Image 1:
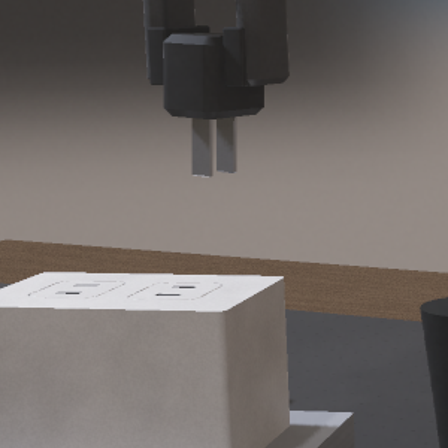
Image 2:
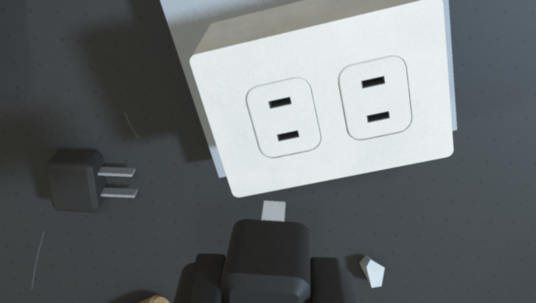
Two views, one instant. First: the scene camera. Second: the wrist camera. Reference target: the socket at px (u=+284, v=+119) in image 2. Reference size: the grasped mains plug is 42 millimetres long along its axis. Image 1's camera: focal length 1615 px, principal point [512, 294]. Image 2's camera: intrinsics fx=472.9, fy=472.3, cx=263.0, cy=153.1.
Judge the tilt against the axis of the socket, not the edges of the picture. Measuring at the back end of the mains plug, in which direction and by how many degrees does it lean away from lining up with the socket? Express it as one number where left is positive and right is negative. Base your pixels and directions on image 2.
+3°

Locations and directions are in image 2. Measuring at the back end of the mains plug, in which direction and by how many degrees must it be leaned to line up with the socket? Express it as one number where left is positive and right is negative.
-3°

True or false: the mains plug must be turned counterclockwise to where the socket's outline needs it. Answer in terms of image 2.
True

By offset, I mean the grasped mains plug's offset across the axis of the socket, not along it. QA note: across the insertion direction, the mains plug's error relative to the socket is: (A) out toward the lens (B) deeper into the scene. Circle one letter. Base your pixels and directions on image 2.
B

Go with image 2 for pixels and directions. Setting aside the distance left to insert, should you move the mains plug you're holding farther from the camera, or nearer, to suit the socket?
Nearer

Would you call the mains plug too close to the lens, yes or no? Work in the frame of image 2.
No

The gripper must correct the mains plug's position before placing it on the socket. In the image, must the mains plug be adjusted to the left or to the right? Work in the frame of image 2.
To the right

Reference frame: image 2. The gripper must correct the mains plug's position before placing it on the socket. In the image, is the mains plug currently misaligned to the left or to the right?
To the left
